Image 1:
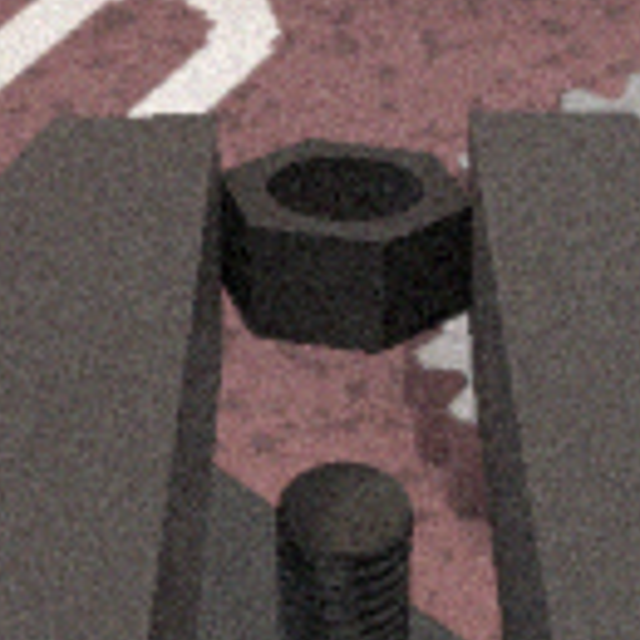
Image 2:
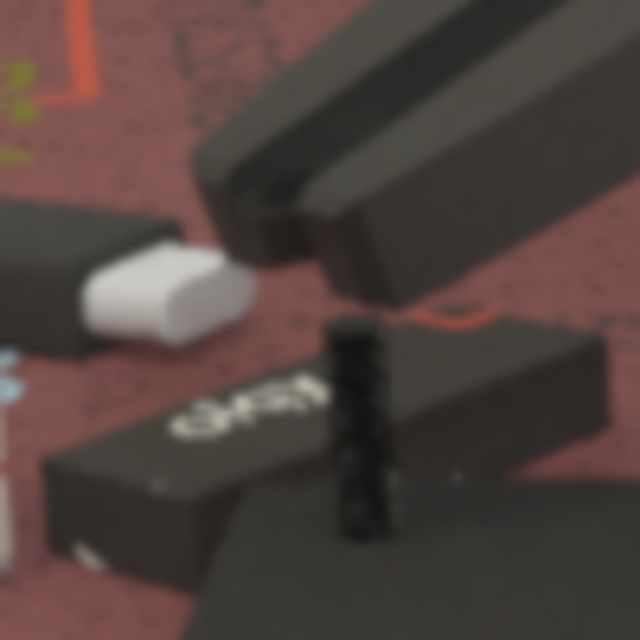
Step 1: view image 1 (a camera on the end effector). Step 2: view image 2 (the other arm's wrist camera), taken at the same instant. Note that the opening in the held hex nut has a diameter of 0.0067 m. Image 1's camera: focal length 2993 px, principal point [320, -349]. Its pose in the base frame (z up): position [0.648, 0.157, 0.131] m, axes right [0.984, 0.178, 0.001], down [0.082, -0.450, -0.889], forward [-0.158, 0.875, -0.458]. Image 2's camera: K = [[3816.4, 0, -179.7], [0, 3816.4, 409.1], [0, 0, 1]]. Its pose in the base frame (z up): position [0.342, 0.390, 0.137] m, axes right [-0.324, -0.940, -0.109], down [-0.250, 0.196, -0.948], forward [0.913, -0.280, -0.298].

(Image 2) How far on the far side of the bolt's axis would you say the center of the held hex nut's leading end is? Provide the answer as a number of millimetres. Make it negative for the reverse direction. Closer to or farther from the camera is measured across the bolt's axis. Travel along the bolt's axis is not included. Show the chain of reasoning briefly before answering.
Image 2: bottom at [312, 242], bolt at [352, 322]
Image 1: bottom at [342, 299], bolt at [344, 505]
Let g be the gap along the axis, d the offset away from image 2's camera, and s the offset to the right in image 2
s ≈ -2.9 mm
In image 2 it looks 7.1 mm out along the axis: 0.96 g + 0.29 d = 7.1
In image 1 it looks -0.1 mm across the axis (right is positive): 0.82 d - 0.57 s = -0.1
Solving: g = 8.0 mm, d = -2.1 mm
Final answer: -2.1
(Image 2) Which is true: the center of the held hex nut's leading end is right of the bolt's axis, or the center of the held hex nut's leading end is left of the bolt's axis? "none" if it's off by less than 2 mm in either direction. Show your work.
Bottom at [312, 242], bolt at [352, 322]
Gap along the axis ≈ 8.1 mm
Pushed straight on, it lands at [318, 332]
Its miss has a component of 34.2 px left
Scale that way ≈ 11.62 px/mm
Offset = 34.2 / 11.62 = 2.9 mm
Final answer: Left
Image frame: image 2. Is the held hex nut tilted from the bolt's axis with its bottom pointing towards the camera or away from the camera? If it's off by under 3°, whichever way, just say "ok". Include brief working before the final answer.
If it were straight, the held hex nut would be seen about 74° from end-on
It's seen about 68° from end-on
Its top leans 74 - 68 = 6° towards the camera, so its bottom points away from the camera
Final answer: Away
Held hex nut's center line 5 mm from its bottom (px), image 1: [345, 190]
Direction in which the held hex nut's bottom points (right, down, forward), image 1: [-0.02, 0.97, 0.23]
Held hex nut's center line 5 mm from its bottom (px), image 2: [296, 190]
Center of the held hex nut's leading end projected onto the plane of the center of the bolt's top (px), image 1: [341, 445]
